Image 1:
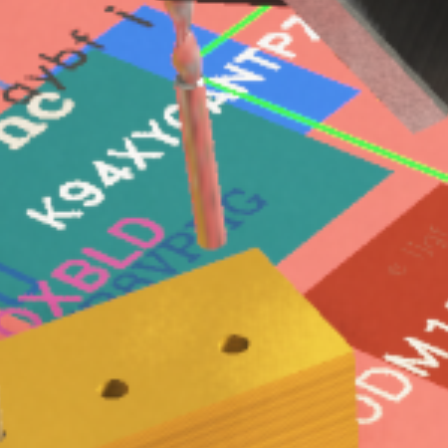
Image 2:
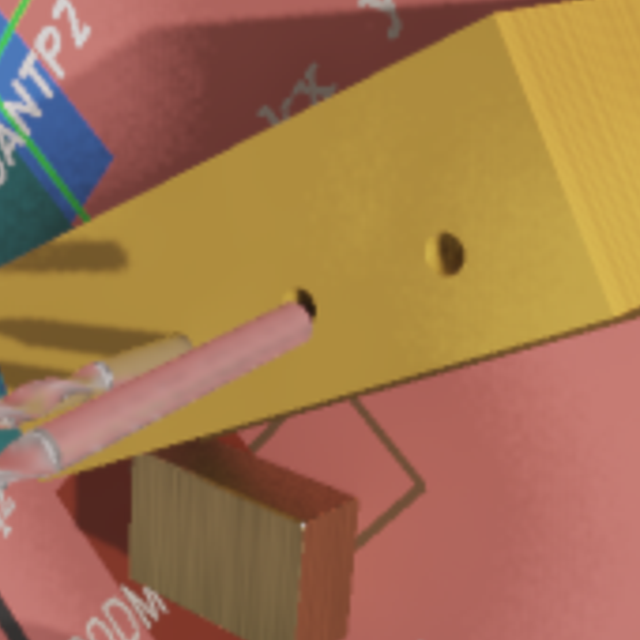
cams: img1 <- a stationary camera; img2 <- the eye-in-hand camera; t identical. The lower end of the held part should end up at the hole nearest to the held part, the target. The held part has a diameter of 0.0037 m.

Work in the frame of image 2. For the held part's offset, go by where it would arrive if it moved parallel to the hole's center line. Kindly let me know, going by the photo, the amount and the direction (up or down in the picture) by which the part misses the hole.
Down, 1 mm
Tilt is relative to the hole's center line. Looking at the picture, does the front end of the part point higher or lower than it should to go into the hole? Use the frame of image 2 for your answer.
higher
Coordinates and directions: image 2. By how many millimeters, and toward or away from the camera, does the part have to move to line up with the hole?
3 mm toward the camera.
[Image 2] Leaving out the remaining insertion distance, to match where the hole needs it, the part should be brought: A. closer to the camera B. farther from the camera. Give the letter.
A
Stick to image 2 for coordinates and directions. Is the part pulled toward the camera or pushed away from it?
pushed
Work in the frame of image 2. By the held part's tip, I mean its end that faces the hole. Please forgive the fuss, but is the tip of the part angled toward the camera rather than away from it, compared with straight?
Yes
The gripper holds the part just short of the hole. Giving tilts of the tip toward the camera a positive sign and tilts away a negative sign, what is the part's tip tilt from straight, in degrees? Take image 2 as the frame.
+6°
